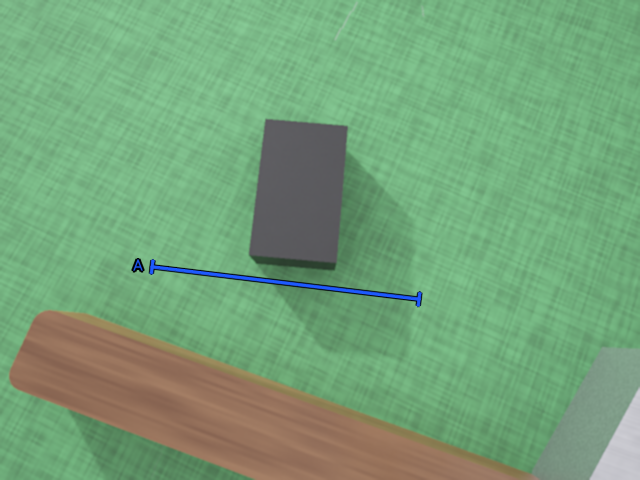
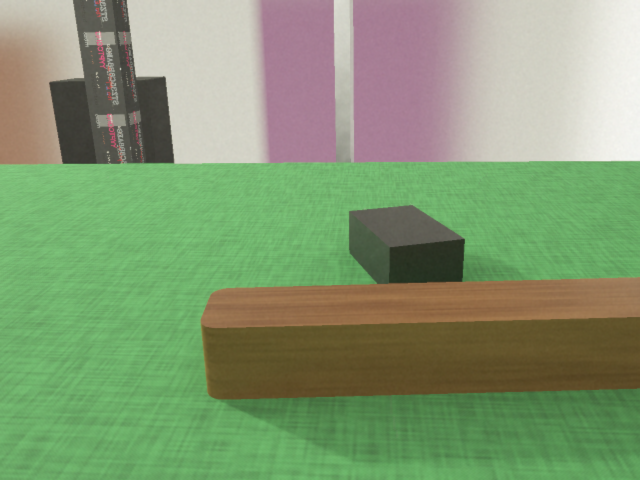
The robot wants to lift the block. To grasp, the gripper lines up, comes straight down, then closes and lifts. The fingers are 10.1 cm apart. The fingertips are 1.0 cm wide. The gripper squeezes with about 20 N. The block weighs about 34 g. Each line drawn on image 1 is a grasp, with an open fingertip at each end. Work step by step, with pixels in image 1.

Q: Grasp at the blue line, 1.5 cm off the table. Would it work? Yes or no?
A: Open fingertips: (152, 266) and (419, 299)
Way in: clear.
Between the pads: nothing. They close 0.3 cm to the side of it.
Answer: No
